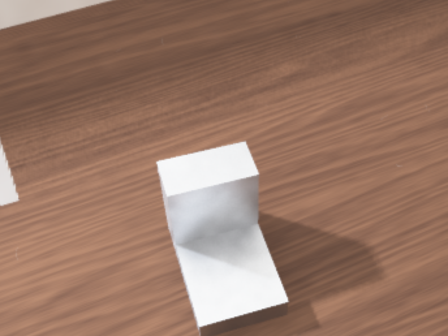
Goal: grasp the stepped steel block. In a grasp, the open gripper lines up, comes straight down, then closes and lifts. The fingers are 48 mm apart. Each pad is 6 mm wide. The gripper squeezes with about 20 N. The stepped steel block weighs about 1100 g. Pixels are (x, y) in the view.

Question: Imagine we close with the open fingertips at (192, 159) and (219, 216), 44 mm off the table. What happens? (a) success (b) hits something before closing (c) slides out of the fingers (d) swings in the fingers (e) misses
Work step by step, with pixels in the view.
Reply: Way in: clear.
The fingers overlap it by 22 mm from their tips.
Width at the pads: 27 mm
Once gripped, the pads press on it head-on.
Weight: about 1100 g
Center of mass: (217, 229), 14 mm horizontally from the middle of where it's gripped
The pads can hold that.
Answer: a
